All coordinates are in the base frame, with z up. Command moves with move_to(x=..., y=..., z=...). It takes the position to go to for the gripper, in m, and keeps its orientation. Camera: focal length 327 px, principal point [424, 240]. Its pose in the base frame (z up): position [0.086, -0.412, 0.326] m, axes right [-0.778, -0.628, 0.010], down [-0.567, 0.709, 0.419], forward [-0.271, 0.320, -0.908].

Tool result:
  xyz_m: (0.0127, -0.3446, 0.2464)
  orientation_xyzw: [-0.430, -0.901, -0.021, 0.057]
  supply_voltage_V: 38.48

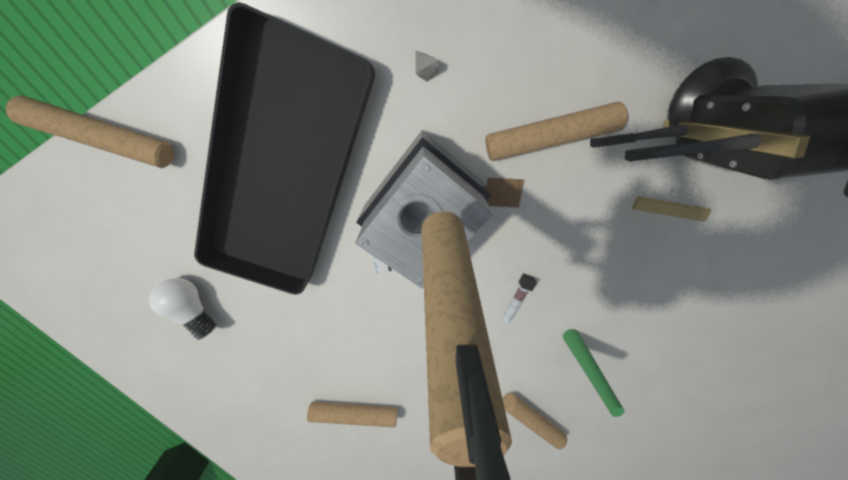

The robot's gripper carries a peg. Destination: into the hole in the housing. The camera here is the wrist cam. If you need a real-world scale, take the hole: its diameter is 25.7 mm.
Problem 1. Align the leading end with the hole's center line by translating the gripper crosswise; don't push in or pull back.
move_to(x=0.0172, y=-0.3250, z=0.2464)
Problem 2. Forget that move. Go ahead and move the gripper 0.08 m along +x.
move_to(x=0.0927, y=-0.3446, z=0.2464)
